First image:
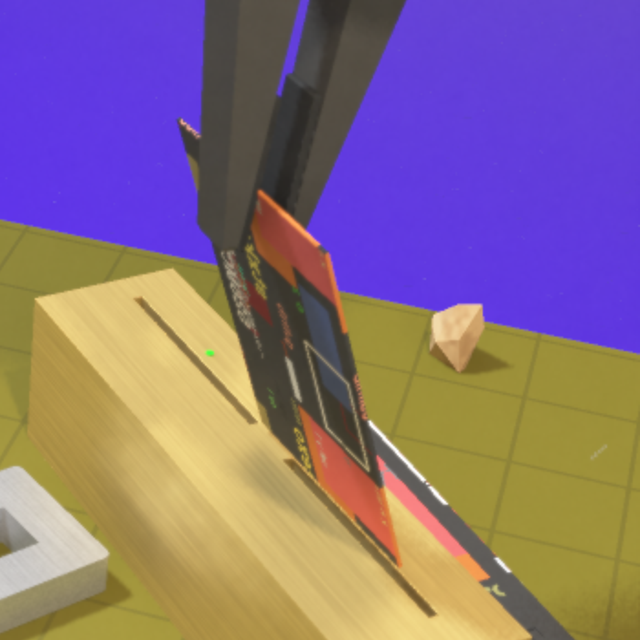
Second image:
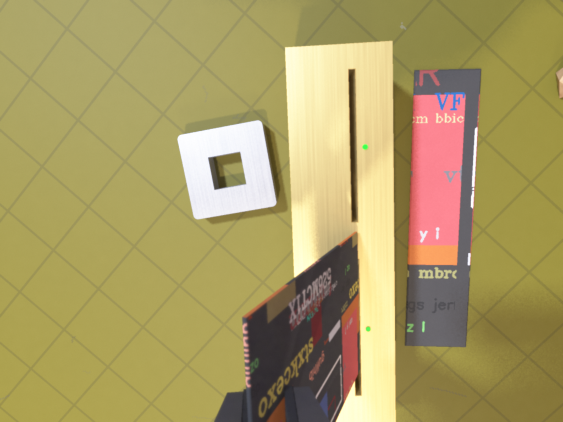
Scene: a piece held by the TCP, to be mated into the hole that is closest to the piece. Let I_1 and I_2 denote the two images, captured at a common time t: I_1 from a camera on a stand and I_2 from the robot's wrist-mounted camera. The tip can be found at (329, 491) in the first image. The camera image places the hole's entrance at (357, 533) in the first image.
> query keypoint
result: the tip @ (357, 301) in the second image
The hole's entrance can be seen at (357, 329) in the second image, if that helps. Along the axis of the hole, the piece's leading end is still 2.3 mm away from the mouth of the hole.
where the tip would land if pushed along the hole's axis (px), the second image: (356, 299)
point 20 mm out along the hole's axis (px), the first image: (370, 456)
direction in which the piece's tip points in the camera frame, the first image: [0.26, 0.71, 0.66]

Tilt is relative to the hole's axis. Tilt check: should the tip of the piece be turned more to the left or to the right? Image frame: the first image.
left

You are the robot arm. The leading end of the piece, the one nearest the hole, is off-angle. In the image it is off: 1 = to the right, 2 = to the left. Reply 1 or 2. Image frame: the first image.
1

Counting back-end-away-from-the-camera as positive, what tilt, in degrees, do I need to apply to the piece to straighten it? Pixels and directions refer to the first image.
13 degrees
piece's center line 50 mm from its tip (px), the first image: (285, 321)
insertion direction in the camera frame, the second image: [0.06, -0.13, 0.99]
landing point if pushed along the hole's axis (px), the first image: (327, 500)
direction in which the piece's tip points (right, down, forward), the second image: [0.40, -0.13, 0.91]

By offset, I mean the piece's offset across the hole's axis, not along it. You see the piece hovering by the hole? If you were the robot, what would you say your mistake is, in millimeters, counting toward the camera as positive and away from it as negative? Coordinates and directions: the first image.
-9.5 mm

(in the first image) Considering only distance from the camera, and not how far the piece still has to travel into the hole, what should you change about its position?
Move it closer to the camera
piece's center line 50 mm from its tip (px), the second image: (314, 364)
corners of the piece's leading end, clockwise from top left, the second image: (355, 235), (357, 235), (360, 365), (357, 365)
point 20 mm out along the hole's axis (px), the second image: (364, 353)
